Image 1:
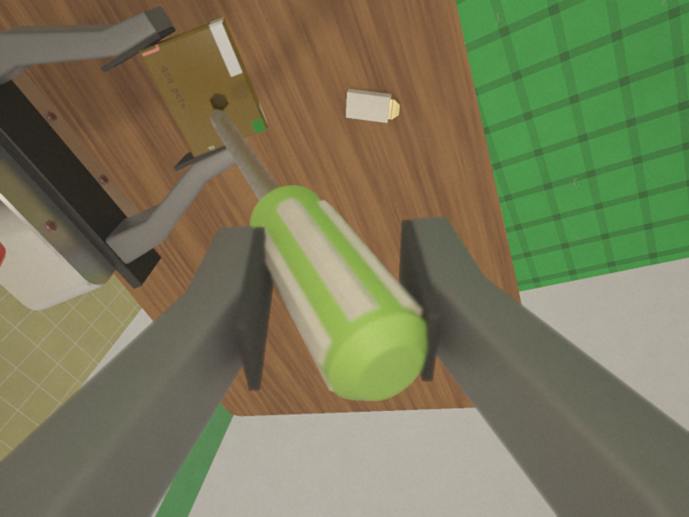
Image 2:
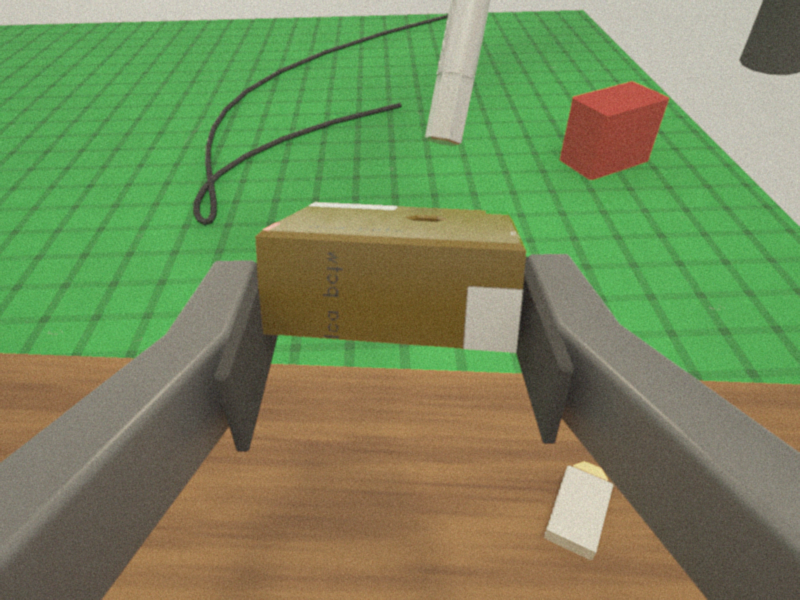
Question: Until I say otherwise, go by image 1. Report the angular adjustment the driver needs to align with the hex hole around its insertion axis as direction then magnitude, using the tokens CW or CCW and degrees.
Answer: CCW 11

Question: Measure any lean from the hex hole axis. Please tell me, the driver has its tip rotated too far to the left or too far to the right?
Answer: Too far to the left.

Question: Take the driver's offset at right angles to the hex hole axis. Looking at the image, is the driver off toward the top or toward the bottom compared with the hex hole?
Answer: It's off toward the bottom of the image.

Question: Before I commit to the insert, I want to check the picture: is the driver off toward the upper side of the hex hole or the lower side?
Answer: It's off toward the lower side in the picture.

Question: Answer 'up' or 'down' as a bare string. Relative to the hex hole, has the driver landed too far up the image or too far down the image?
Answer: down

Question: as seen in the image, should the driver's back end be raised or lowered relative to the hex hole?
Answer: it should be raised.
